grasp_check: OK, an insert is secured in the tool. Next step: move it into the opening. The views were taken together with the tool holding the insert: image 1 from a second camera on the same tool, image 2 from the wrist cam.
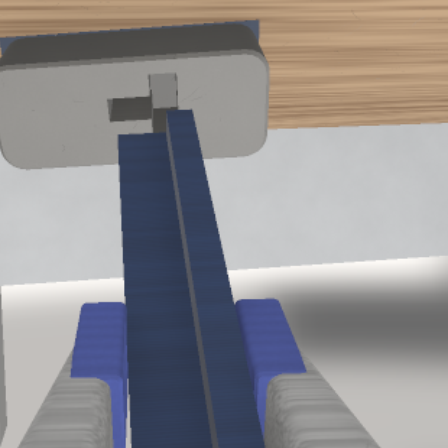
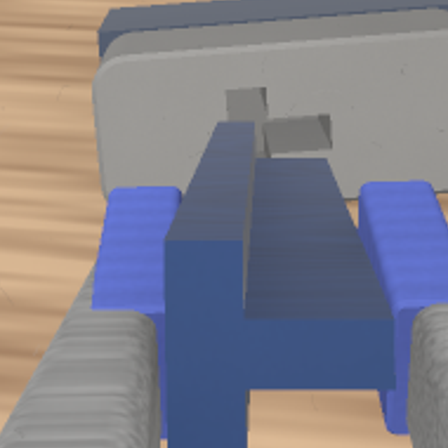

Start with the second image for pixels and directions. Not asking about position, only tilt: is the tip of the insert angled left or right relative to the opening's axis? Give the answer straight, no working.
right

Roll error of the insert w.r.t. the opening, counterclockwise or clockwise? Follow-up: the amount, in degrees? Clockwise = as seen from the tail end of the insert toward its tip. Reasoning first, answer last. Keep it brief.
Across its tip, its midline runs from (218, 175) to (326, 174)
Matched to the opening, that would run from (218, 178) to (326, 171)
So it's rolled about 3° clockwise
=> 3 deg clockwise

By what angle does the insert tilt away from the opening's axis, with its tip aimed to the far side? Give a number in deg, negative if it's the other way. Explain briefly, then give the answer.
If it were straight, the insert would be seen about 19° from end-on
It's seen about 9° from end-on
Its tail end leans 19 - 9 = 10° to the near side, so its tip points to the far side
=> 10
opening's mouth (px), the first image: (143, 108)
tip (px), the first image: (154, 142)
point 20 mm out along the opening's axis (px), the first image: (141, 138)
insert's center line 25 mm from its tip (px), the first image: (162, 204)
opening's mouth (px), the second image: (280, 135)
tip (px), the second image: (272, 174)
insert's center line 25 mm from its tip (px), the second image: (273, 201)
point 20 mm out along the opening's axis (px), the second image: (289, 166)
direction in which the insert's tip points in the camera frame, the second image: [0.05, -0.01, 1.00]
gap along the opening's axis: 23.2 mm
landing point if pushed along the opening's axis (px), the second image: (263, 138)
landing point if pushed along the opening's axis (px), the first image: (154, 107)

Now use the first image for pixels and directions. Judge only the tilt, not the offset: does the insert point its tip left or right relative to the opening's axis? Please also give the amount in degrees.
4 deg left
